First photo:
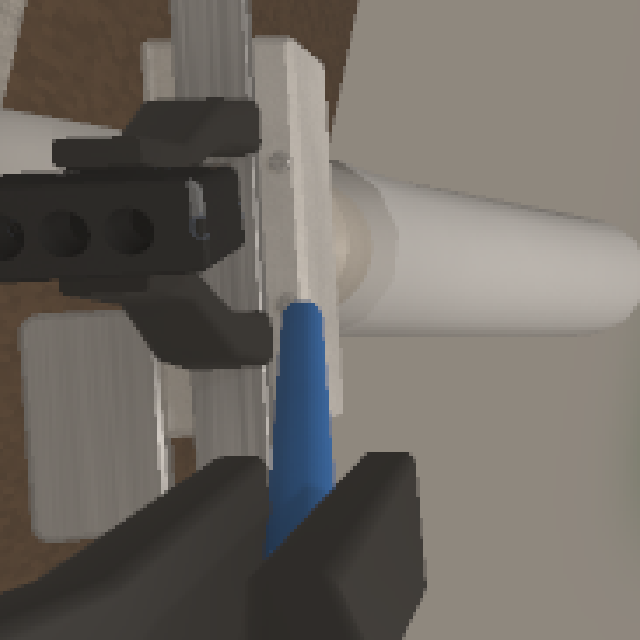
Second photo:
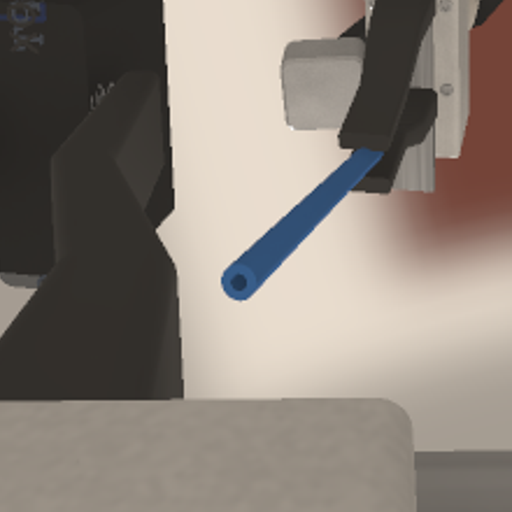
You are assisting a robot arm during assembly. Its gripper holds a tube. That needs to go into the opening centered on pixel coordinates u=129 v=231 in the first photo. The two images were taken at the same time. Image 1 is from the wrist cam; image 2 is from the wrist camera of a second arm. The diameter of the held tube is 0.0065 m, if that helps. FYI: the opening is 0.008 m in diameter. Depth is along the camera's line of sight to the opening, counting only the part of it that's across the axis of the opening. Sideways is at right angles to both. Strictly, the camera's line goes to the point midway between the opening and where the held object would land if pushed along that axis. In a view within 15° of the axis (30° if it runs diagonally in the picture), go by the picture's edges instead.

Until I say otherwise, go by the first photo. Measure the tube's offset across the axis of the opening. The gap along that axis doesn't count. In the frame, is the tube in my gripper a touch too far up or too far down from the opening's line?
down
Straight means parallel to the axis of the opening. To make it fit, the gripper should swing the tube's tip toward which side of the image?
Right
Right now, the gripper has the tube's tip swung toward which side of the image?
Left
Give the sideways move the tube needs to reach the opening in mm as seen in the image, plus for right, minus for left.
-28.1 mm
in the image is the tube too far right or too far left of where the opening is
too far right
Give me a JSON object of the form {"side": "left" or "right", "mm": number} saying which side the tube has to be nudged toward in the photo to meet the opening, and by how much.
{"side": "left", "mm": 28.1}
